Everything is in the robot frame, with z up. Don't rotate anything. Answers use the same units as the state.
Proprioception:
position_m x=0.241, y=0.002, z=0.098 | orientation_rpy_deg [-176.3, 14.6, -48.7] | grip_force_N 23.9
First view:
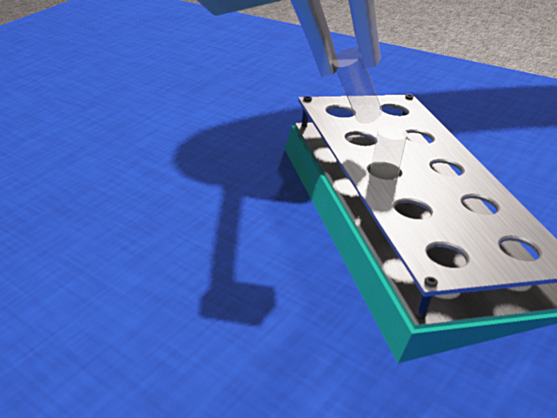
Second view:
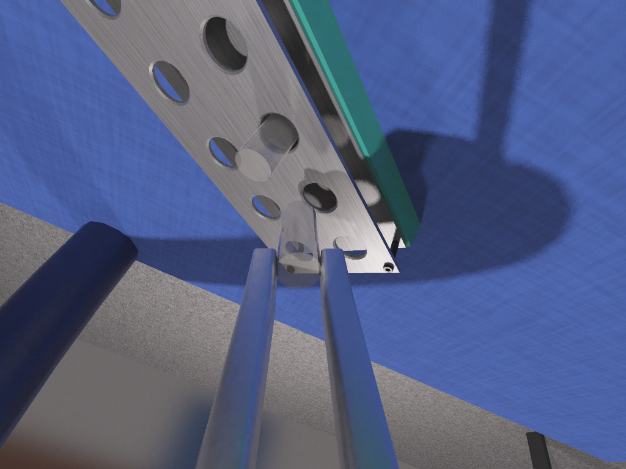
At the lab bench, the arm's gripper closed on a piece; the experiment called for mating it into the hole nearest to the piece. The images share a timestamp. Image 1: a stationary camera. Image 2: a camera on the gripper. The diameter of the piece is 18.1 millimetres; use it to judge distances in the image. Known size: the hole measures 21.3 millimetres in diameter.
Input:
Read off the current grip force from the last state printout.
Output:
23.9 N
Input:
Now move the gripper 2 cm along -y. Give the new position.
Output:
x=0.241, y=-0.018, z=0.098
